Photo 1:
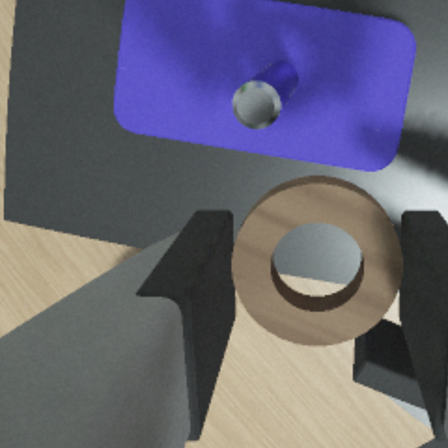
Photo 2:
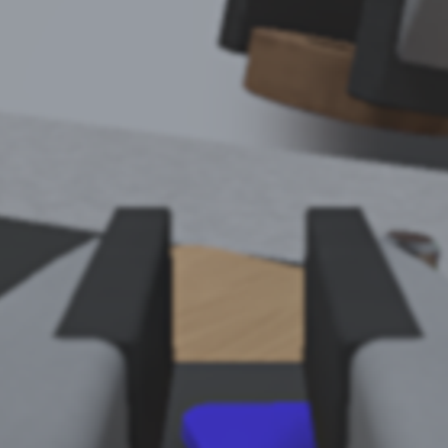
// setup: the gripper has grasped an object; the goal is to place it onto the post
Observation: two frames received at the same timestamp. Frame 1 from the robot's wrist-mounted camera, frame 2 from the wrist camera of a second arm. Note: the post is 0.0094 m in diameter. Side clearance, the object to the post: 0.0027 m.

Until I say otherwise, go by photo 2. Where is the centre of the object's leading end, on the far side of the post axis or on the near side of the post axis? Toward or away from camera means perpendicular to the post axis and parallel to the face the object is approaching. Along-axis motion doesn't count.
Near side
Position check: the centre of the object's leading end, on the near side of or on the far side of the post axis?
Near side
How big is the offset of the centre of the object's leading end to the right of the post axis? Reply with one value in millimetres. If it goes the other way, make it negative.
-10
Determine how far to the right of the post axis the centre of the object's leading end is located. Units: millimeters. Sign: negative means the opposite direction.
-10
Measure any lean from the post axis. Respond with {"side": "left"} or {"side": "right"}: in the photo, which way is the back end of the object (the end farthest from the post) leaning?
{"side": "right"}
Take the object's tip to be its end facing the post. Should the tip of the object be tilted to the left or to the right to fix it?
The tip should be tilted to the right.
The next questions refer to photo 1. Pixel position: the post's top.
(255, 106)
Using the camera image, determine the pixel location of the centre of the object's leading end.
(317, 254)
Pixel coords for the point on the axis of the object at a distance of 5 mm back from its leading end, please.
(317, 263)
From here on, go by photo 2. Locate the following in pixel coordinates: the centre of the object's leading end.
(349, 109)
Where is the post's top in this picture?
(410, 236)
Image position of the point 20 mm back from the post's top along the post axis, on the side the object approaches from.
(429, 102)
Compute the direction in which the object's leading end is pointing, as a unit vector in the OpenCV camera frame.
[-0.20, 0.97, 0.16]
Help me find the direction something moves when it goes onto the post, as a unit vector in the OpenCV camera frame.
[-0.11, 0.98, 0.15]
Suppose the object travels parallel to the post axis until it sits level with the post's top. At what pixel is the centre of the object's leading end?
(328, 264)
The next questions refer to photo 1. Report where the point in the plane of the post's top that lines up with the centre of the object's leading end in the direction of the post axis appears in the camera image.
(322, 217)
